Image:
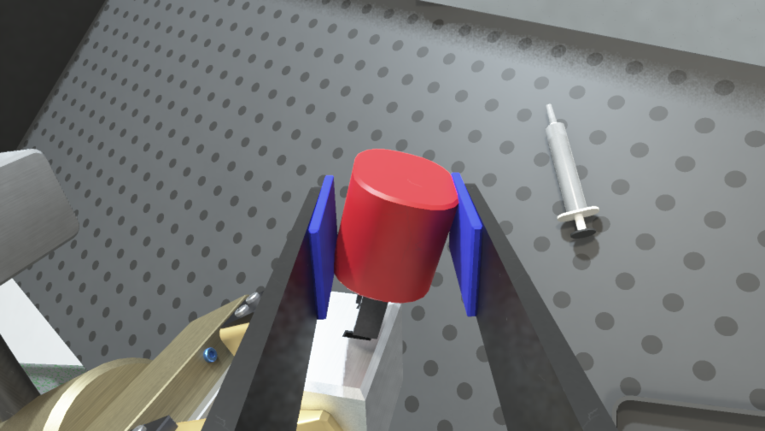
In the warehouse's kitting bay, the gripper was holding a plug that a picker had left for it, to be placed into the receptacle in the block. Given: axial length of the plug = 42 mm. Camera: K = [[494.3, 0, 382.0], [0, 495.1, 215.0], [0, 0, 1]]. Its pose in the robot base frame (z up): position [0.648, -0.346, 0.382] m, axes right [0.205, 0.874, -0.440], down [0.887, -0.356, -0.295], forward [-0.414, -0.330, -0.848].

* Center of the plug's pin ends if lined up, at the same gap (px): [363, 312]
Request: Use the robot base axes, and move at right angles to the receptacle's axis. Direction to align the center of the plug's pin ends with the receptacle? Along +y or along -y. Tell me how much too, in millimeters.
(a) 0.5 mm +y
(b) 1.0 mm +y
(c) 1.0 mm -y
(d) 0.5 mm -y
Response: c
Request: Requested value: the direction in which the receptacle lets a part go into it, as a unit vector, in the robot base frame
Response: [0.64, -0.44, -0.63]
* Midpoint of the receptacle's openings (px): [364, 320]
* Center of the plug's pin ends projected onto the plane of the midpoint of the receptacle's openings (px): [366, 328]
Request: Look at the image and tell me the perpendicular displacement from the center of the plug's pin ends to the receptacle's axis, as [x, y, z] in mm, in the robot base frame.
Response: [-2.6, -1.0, -1.9]
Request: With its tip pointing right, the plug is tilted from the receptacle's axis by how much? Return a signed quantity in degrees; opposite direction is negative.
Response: -15
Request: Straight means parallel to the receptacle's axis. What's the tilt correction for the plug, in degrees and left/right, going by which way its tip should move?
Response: 15° right
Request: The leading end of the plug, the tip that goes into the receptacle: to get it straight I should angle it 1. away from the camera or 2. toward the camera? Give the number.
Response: 2
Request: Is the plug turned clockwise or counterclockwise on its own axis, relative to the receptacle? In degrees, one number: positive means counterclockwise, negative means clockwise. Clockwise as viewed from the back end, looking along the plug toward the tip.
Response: +14
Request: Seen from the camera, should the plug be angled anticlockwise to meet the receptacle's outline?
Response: No
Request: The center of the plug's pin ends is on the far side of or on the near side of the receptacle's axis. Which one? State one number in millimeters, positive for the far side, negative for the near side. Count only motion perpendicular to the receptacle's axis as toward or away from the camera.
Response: -3.3
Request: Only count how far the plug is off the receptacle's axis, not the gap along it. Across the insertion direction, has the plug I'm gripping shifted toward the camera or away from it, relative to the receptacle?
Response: It has shifted toward the camera.
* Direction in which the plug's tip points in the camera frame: [-0.23, 0.87, 0.44]
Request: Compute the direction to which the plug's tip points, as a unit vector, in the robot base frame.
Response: [0.54, -0.66, -0.53]
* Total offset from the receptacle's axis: 3.3 mm
